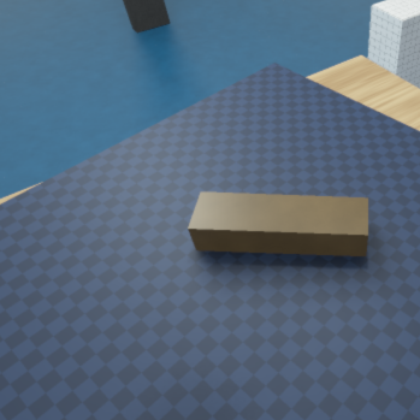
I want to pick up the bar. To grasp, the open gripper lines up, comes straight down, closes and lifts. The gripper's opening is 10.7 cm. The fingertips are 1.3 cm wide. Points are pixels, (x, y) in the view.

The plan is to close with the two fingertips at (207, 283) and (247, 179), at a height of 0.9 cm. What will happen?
It's held firmly, and lifts cleanly.
